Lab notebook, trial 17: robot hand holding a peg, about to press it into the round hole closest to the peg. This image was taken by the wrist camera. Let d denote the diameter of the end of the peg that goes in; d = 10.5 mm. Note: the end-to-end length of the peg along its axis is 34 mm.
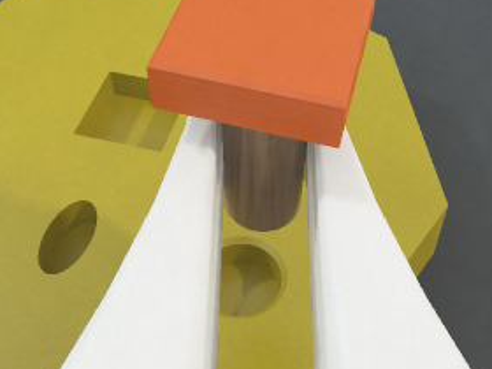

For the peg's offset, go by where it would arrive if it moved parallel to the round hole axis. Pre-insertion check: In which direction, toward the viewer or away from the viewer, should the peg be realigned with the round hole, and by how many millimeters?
Away from the viewer, 2 mm

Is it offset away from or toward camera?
Toward

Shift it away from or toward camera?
Away

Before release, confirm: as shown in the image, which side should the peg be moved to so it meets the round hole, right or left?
Left

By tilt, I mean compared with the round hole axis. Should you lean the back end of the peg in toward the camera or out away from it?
away

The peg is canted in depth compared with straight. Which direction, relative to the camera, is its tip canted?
Away from the camera

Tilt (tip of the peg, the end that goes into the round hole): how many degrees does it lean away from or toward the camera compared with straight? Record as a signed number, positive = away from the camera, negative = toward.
2°
